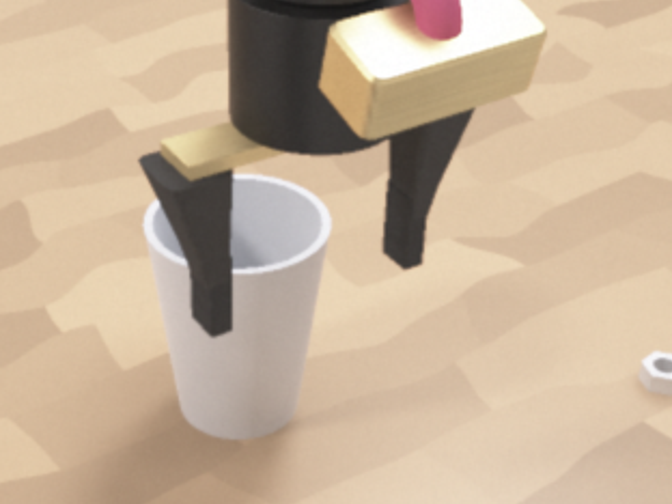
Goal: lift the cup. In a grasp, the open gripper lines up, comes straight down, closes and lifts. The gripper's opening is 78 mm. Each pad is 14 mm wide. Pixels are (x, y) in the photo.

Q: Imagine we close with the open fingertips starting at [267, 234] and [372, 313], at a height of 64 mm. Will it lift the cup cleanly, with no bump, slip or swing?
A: No
